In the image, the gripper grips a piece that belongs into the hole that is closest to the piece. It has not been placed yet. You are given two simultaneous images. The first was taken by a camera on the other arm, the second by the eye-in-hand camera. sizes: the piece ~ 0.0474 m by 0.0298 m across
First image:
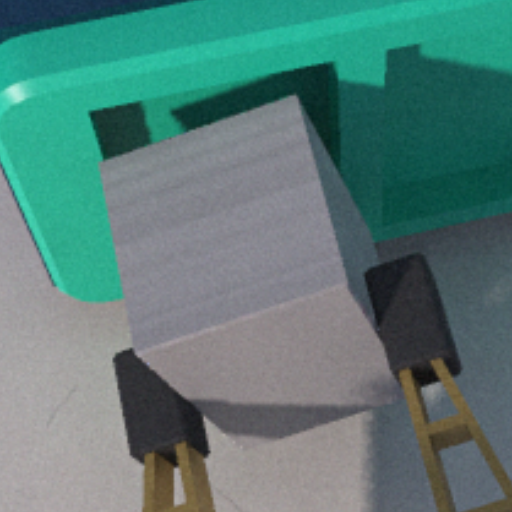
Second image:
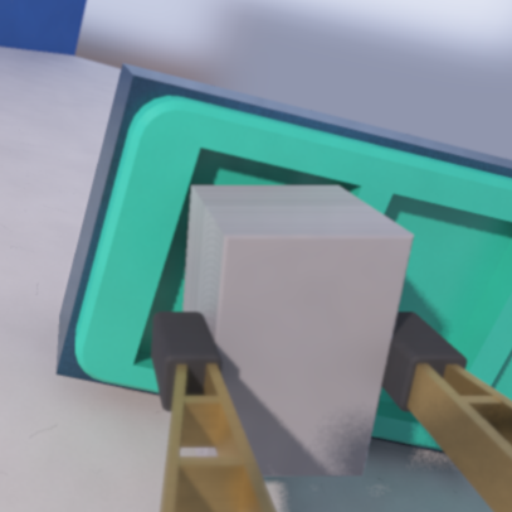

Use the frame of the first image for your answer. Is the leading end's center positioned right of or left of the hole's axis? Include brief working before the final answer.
Leading end at (246, 198), hole at (230, 180)
Gap along the axis ≈ 3.6 mm
Pushed straight in, it lands at (241, 179)
Its miss has a component of 11.2 px right
Scale that way ≈ 6.41 px/mm
Offset = 11.2 / 6.41 = 1.7 mm
Final answer: right
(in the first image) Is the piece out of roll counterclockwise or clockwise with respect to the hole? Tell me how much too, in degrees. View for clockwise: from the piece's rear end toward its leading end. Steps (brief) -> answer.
Across its leading end, its midline runs from (156, 229) to (336, 167)
Matched to the hole, that would run from (151, 219) to (339, 178)
So it's rolled about 13° counterclockwise
Final answer: 13° counterclockwise
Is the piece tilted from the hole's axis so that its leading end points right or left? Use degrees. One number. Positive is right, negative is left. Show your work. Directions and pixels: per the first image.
Leading end at (246, 198)
30 mm back along its center line: (288, 372)
If it were straight, that would be at (288, 372)
The difference has a component of 0.0 px right
At about 6.88 px/mm, that's 0.0 / 6.88 = 0.0 mm
Its rear end leans asin(0.0 / 30) = 0° that way
Final answer: 0
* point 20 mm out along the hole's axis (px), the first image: (257, 292)
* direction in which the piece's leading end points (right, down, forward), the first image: [-0.25, -0.85, 0.46]
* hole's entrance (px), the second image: (240, 280)
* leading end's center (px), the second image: (252, 290)
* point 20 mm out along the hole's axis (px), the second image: (266, 323)
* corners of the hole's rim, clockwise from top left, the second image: (200, 147), (362, 185), (275, 394), (132, 365)
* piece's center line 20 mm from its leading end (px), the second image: (280, 335)
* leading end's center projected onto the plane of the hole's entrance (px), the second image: (247, 283)
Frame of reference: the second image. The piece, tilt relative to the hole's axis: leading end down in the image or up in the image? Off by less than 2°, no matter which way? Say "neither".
neither
